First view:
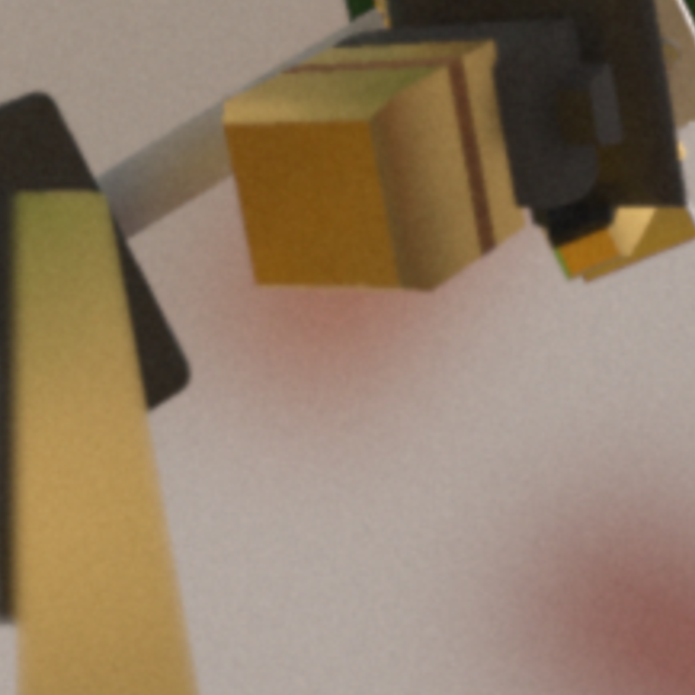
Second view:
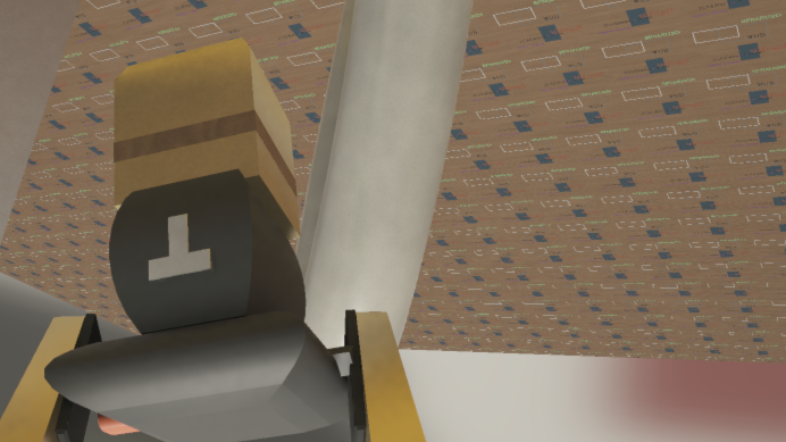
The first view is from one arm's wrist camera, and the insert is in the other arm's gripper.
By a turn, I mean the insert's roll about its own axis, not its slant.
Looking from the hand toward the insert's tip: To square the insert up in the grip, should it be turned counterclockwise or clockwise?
Clockwise
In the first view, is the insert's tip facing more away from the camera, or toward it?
Toward
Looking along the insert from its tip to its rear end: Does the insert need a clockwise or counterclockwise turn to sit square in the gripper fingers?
Counterclockwise
